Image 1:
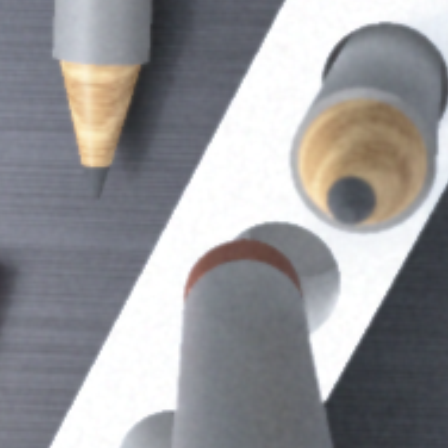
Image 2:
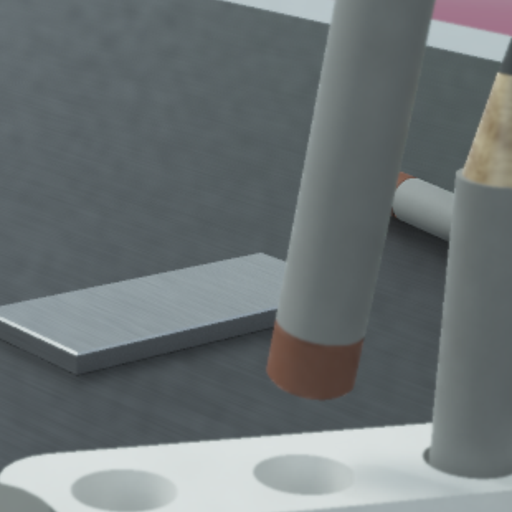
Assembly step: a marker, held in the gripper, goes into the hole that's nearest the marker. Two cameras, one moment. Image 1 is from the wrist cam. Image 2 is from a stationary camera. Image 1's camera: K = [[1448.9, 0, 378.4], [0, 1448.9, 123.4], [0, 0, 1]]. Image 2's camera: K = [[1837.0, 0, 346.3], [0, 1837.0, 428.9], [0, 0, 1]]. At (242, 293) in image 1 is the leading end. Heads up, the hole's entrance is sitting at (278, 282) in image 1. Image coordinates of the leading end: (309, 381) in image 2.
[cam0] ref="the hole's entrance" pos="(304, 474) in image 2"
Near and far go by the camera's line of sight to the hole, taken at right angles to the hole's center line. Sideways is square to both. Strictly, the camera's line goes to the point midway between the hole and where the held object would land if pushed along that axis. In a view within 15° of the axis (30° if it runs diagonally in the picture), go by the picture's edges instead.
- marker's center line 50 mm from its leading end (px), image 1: (251, 445)
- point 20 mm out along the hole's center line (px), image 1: (259, 326)
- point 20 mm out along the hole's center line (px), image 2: (311, 366)
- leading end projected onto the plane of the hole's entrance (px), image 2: (304, 464)
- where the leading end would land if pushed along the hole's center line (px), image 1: (257, 261)
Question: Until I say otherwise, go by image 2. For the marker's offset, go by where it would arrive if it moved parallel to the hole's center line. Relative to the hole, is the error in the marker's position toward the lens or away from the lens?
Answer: Away from the lens
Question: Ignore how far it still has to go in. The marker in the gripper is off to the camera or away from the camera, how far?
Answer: Away from the camera, 4.2 mm.
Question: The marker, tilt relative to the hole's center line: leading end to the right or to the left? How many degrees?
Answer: left, 7°
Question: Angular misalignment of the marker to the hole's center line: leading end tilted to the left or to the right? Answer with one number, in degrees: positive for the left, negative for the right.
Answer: +7
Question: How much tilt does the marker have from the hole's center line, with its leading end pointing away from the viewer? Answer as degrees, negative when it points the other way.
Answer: +6
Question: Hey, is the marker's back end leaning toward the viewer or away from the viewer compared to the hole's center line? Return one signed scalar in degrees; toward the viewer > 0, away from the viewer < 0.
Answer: +6
